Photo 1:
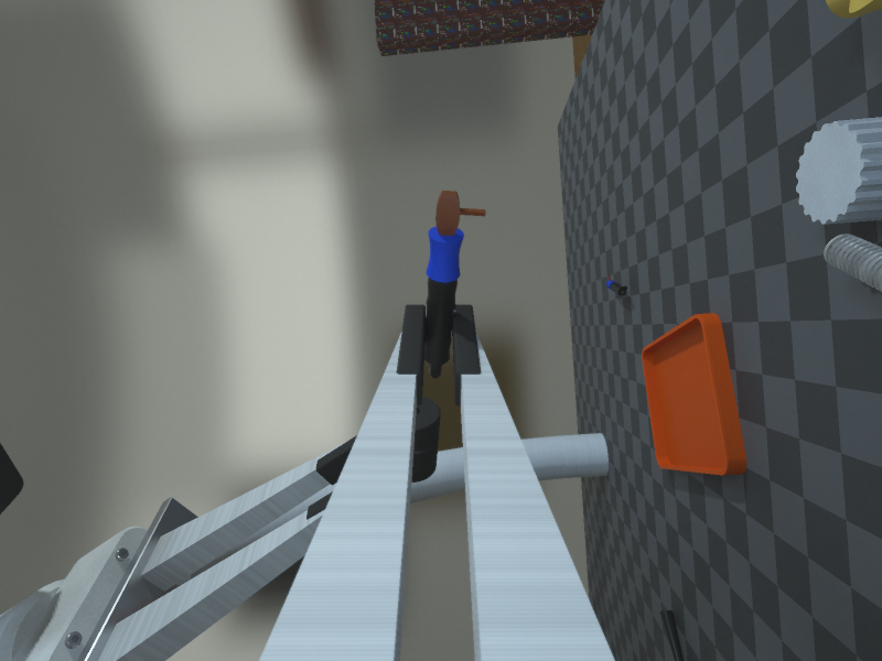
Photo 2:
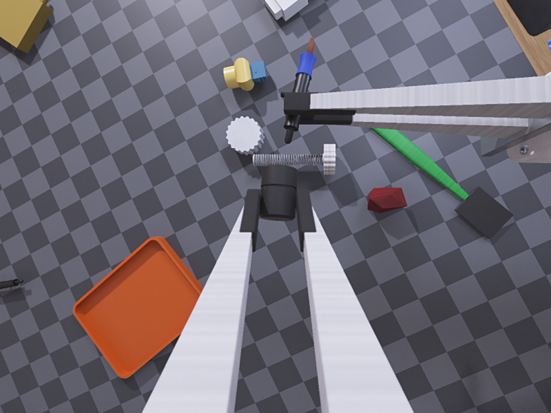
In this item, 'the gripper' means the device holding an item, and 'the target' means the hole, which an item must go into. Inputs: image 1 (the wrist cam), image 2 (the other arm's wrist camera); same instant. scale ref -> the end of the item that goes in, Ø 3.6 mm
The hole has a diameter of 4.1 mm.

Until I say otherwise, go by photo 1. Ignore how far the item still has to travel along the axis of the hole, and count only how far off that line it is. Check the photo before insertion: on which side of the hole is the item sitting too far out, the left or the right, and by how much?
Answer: The right, 6.0 mm

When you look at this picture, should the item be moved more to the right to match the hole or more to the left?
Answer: left

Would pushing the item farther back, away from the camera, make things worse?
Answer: No

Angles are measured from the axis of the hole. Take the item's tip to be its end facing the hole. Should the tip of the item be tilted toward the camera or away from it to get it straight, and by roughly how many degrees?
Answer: Toward the camera, 10°

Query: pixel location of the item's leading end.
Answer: (435, 375)

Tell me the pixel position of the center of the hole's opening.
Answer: (413, 410)

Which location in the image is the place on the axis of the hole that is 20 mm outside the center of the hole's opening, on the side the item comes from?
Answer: (416, 358)

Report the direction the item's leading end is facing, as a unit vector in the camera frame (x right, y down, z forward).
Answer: [-0.07, 0.78, 0.62]

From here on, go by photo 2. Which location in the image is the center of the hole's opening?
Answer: (280, 169)

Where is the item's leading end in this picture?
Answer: (287, 143)

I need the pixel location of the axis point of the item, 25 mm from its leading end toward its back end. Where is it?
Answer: (298, 97)

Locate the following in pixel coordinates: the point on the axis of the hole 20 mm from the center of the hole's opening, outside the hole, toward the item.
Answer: (282, 130)

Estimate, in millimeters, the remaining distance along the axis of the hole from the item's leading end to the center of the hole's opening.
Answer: 15.5 mm

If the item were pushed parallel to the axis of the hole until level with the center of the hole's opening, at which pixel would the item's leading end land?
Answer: (285, 172)

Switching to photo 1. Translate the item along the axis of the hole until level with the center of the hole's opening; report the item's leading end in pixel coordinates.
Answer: (432, 416)
